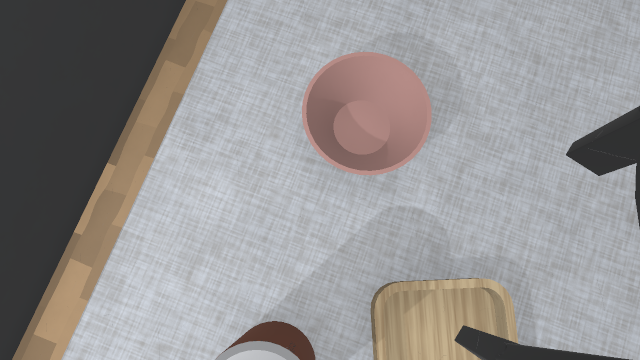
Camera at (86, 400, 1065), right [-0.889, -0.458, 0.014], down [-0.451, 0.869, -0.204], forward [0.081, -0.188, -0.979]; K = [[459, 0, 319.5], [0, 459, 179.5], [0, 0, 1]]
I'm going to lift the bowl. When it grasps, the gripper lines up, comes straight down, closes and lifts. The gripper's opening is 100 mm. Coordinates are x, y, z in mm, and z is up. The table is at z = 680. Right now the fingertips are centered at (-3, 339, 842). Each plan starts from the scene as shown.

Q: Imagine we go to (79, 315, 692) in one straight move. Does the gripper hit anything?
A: Yes

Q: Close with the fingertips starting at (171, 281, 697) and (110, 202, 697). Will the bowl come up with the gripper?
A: No.

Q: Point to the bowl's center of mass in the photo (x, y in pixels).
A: (363, 121)

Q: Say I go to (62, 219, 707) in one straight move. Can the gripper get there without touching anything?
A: No
